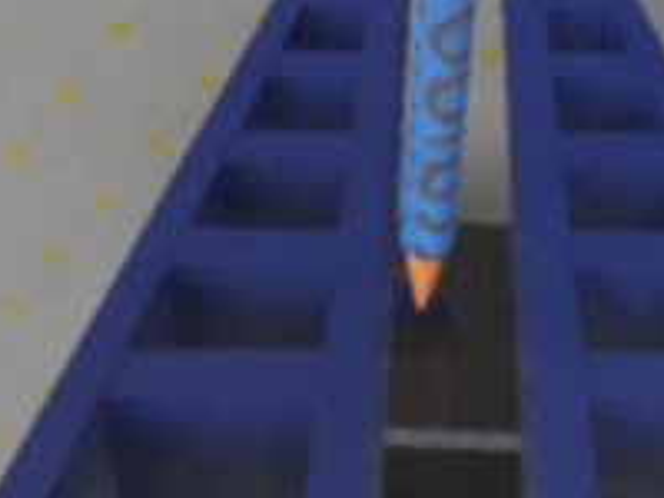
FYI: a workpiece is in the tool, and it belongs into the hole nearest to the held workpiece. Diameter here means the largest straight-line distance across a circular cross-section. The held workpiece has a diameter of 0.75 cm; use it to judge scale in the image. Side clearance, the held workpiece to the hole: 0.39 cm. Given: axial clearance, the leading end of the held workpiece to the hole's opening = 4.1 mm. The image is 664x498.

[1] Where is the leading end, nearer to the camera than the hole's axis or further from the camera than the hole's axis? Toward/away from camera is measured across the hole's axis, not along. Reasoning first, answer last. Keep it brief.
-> Leading end at (421, 306), hole at (405, 310)
Gap along the axis ≈ 4.1 mm
Pushed straight in, it lands at (419, 325)
Its miss has a component of 13.8 px nearer to the camera
Scale that way ≈ 6.1 px/mm
Offset = 13.8 / 6.1 = 2.3 mm
Answer: Nearer
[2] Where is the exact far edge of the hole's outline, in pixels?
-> (409, 266)
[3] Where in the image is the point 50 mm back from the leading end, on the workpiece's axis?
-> (443, 33)
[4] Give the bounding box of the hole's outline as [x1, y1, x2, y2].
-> [354, 266, 456, 358]
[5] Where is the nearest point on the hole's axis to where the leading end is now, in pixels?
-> (407, 291)
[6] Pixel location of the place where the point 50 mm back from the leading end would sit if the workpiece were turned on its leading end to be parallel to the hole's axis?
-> (443, 33)
